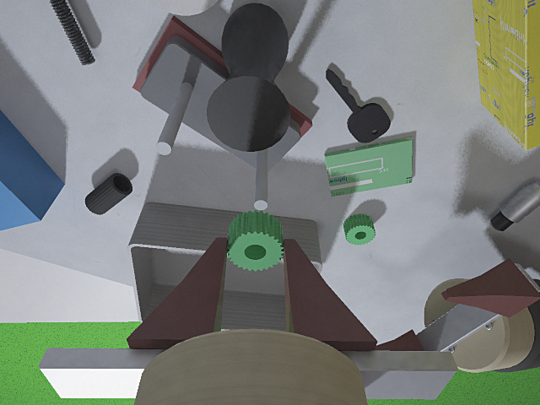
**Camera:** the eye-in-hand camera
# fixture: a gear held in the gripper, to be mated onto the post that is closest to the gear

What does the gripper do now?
Tilt the gear's rear end 3 degrees away from the viewer, pivoting on its leading end. Move the gear 1.9 mm to the right and 4.3 mm away from the viewer. Then guide it straight on.
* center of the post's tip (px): [260, 205]
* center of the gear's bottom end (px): [255, 230]
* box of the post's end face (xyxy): [254, 200, 267, 210]
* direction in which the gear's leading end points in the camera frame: [-0.02, -0.63, 0.78]
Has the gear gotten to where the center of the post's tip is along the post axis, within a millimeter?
no
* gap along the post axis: 21.3 mm
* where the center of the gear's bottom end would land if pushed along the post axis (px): [257, 198]
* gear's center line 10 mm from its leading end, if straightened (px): [255, 247]
